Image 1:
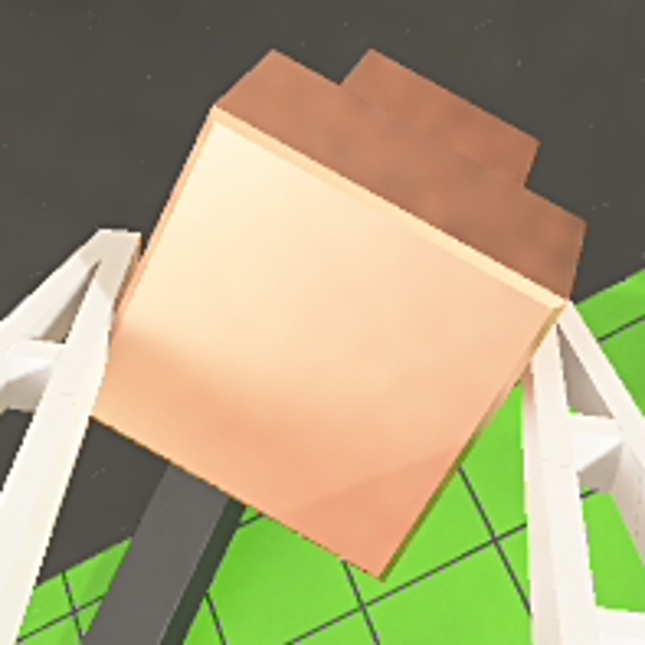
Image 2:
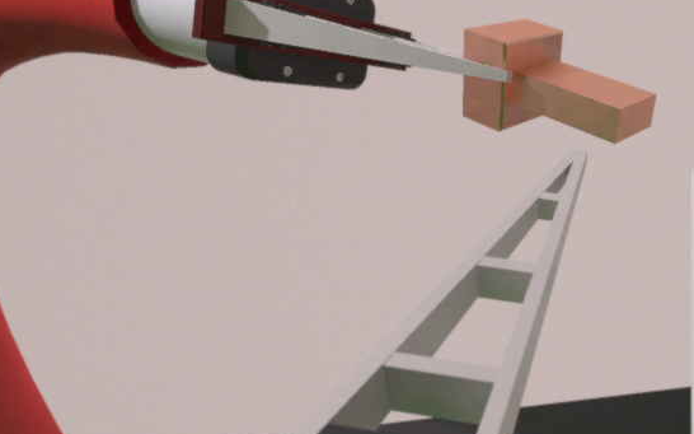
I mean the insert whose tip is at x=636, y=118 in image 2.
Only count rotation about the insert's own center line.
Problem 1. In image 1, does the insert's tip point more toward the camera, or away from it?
away
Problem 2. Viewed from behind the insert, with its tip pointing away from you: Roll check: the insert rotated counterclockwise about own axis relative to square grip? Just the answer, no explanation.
no
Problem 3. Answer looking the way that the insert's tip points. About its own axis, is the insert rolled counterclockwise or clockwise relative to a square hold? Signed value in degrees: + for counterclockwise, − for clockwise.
-19.2
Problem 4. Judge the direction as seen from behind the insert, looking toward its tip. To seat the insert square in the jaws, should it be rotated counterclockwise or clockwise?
counterclockwise
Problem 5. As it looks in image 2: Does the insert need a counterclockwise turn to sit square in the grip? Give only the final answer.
no
